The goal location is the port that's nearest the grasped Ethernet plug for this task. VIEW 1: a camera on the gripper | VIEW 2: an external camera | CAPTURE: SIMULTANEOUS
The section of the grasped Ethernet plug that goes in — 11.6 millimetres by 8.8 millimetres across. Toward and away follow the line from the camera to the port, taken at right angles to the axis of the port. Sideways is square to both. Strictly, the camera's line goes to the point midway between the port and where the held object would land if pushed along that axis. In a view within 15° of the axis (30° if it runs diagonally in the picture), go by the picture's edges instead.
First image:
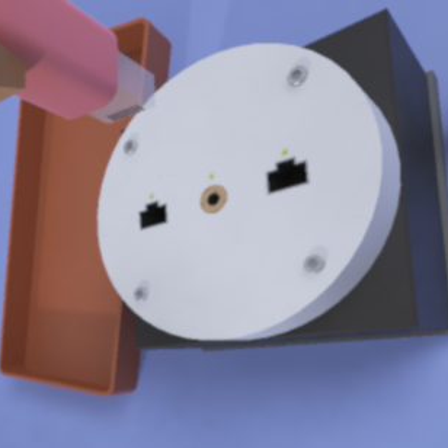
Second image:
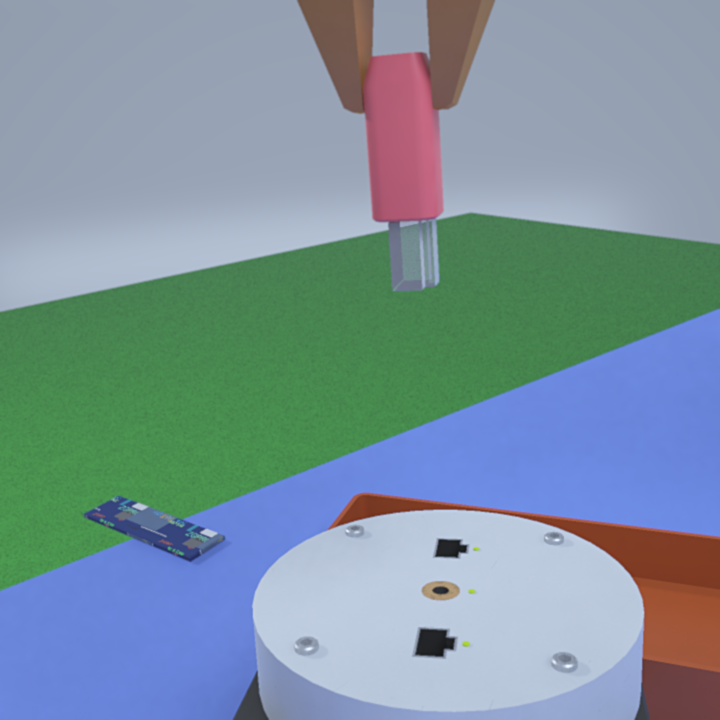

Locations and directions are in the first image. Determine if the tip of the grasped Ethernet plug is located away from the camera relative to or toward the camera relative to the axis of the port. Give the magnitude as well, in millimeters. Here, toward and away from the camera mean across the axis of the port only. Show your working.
The first image: tip at [130, 100], port at [286, 177]
The second image: tip at [412, 285], port at [431, 642]
Let g be the gap along the axis, d the offset away from the first image's camera, and s the offset downward in the first image
s ≈ 1.3 mm
In the first image it looks 36.0 mm out along the axis: 0.42 g + 0.91 d - 0.01 s = 36.0
In the second image it looks 75.1 mm out along the axis: 0.84 g + 0.35 d + 0.41 s = 75.1
Solving: g = 89.5 mm, d = -1.7 mm
Final answer: Toward, 1.7 mm

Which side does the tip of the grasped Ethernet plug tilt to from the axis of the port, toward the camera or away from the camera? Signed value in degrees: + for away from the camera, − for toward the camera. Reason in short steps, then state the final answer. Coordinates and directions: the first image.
If it were straight, the grasped Ethernet plug would be seen about 41° from end-on
It's seen about 38° from end-on
Its rear end leans 41 - 38 = 3° toward the camera, so its tip points away from the camera
Final answer: 3

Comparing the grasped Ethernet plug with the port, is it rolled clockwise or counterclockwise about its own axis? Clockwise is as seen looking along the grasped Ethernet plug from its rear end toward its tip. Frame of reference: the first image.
Clockwise
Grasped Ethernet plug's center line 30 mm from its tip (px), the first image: [38, 48]
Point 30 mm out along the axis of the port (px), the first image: [247, 156]
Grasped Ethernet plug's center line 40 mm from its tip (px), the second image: [401, 96]
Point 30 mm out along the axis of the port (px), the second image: [428, 530]
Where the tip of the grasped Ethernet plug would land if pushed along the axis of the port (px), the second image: [424, 642]
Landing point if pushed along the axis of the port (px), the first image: [287, 183]
